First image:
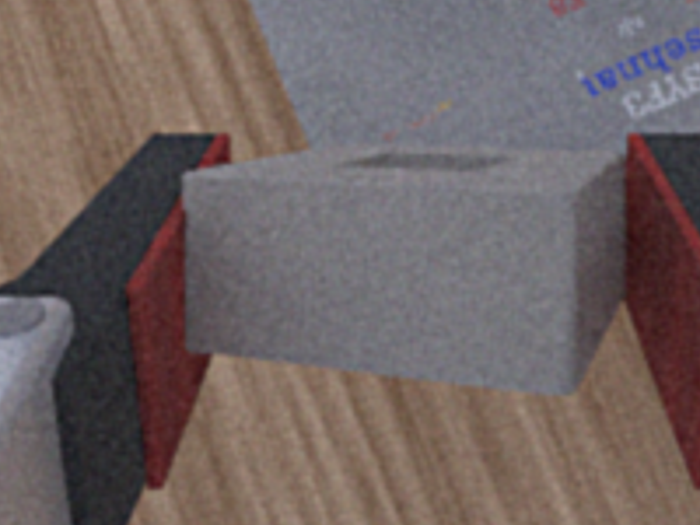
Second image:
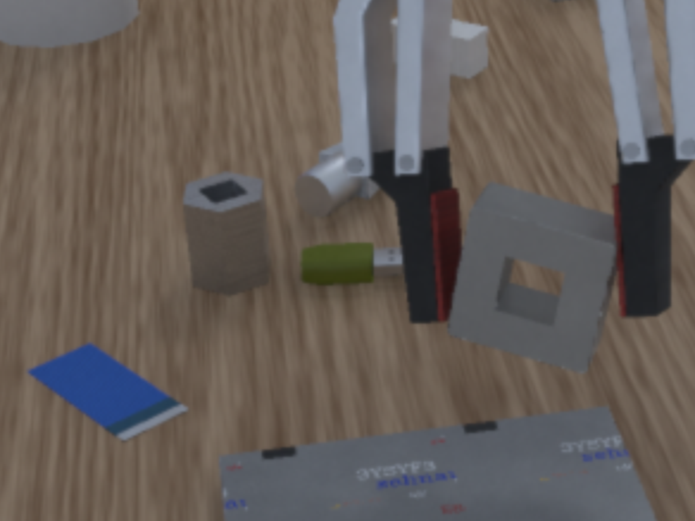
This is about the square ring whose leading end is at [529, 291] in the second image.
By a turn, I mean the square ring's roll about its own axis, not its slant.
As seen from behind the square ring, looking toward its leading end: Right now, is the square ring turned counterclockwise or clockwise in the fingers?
Counterclockwise
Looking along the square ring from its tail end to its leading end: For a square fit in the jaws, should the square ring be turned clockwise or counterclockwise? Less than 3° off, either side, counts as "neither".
Clockwise
